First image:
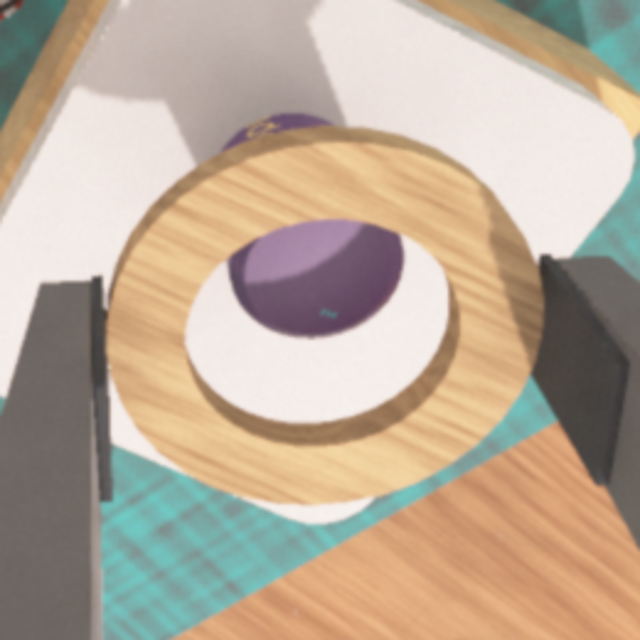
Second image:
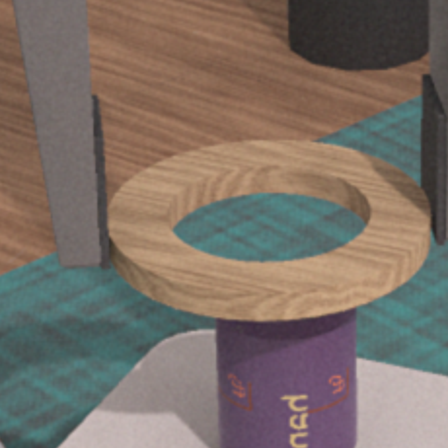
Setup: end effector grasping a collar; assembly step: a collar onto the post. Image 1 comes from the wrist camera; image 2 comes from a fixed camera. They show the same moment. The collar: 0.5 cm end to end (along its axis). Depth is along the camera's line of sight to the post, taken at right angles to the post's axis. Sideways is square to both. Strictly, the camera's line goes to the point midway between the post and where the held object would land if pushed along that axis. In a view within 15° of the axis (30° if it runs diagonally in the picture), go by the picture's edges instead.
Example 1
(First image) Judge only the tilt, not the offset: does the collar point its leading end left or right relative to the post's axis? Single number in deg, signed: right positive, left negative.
0
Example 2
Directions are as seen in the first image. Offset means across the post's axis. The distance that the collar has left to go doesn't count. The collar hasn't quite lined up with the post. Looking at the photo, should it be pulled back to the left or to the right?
It should be pulled back to the right.
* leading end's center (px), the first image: (314, 316)
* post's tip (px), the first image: (318, 273)
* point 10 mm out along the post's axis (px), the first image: (331, 309)
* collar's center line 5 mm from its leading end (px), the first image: (320, 336)
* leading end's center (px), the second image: (269, 240)
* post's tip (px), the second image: (285, 294)
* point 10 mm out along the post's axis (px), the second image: (284, 244)
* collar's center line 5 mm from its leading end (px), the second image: (269, 214)
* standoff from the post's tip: 11.2 mm
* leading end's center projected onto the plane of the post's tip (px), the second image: (271, 295)
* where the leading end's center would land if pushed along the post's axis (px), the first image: (300, 274)
